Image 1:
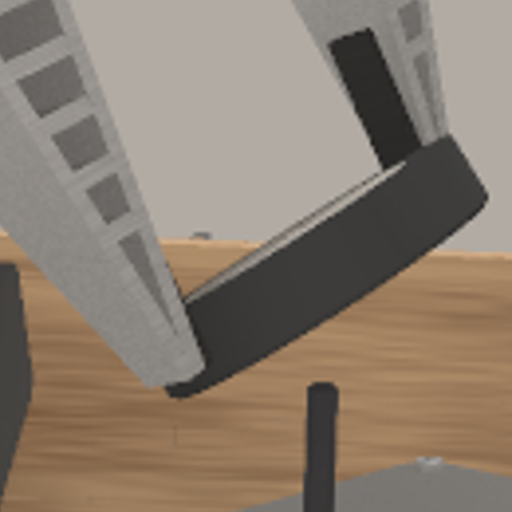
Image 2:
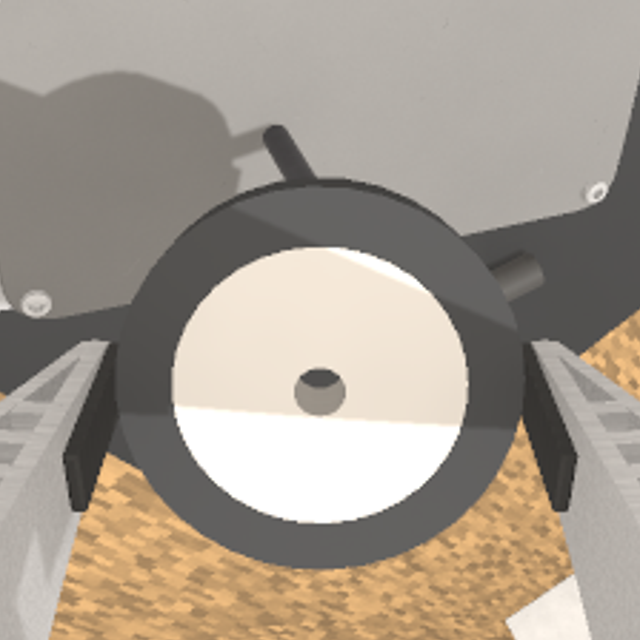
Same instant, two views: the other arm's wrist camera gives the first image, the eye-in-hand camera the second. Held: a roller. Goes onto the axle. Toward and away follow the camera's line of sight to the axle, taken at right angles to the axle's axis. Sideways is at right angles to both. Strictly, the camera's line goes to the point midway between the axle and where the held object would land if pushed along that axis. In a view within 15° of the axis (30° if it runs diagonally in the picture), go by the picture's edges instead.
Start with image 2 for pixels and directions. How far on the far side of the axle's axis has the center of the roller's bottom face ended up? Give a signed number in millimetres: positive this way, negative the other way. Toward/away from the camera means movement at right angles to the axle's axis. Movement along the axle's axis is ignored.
4.0
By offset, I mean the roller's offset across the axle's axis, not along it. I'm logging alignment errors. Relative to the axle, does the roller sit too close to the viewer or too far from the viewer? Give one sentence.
It sits too far from the viewer.
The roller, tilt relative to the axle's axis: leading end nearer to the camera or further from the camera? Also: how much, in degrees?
further, 34 degrees
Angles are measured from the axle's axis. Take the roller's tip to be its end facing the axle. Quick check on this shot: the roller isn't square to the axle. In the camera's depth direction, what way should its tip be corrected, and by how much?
Toward the camera, 34°
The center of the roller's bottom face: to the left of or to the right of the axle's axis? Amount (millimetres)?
left, 10.5 mm
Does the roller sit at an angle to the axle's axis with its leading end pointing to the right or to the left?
right
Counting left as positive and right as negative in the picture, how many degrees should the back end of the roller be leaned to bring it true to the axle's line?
-6°
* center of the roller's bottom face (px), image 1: (332, 298)
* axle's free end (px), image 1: (323, 383)
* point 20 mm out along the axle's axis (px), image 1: (328, 245)
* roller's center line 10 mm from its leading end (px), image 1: (292, 236)
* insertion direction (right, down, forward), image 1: [-0.04, 0.99, 0.14]
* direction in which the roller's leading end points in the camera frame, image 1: [0.53, 0.84, 0.09]
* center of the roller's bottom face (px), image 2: (320, 366)
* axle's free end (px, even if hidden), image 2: (341, 246)
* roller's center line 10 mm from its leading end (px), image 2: (320, 391)
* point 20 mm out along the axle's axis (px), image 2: (398, 340)
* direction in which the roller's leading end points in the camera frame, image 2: [0.00, -0.15, 0.99]
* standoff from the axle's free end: 14.2 mm
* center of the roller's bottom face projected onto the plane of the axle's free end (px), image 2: (286, 298)
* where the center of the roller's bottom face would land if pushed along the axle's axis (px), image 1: (328, 400)
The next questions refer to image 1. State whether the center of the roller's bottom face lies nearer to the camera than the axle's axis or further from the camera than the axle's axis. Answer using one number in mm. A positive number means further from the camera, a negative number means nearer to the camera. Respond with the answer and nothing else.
-11.2
